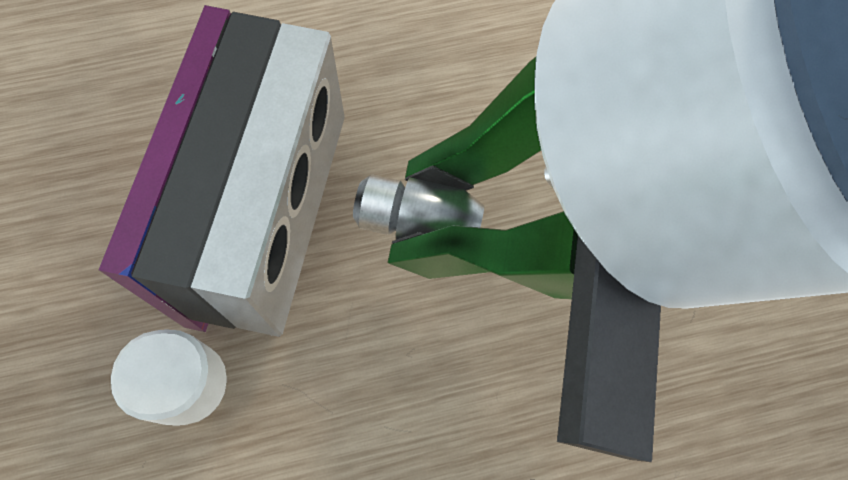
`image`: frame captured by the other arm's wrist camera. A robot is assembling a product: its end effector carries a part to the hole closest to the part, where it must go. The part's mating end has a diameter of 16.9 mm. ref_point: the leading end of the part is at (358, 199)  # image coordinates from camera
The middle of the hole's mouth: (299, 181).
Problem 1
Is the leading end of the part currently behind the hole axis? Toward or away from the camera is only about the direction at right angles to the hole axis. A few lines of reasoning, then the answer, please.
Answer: Tip at (358, 199), hole at (299, 181)
Gap along the axis ≈ 17.7 mm
Pushed straight in, it lands at (301, 188)
Its miss has a component of 3.0 px away from the viewer
Scale that way ≈ 0.83 px/mm
Offset = 3.0 / 0.83 = 3.6 mm
Answer: yes
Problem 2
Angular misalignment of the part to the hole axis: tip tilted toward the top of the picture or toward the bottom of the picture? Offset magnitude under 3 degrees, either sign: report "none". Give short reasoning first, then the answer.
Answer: Tip at (358, 199)
30 mm back along its center line: (454, 221)
If it were straight, that would be at (455, 219)
The difference has a component of 1.8 px toward the bottom of the picture
At about 3.33 px/mm, that's 1.8 / 3.33 = 0.5 mm
Its tail end leans asin(0.5 / 30) = 1° that way, so its tip points toward the top of the picture
Answer: none
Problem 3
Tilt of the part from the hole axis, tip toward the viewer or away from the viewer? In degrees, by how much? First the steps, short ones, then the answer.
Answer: If it were straight, the part would be seen about 81° from end-on
It's seen about 81° from end-on
Its tail end leans 81 - 81 = 0°
Answer: 0 degrees
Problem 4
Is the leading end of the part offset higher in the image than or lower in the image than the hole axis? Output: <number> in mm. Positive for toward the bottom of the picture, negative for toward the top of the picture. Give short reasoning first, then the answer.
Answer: Tip at (358, 199), hole at (299, 181)
Gap along the axis ≈ 17.7 mm
Pushed straight in, it lands at (301, 188)
Its miss has a component of 6.5 px toward the bottom of the picture
Scale that way ≈ 3.32 px/mm
Offset = 6.5 / 3.32 = 2.0 mm
Answer: 2.0
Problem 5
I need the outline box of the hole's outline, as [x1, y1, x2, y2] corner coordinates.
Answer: [290, 152, 308, 209]
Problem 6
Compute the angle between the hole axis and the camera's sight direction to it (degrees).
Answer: 76
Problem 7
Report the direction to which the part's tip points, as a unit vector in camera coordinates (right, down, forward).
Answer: [-0.97, -0.22, 0.05]
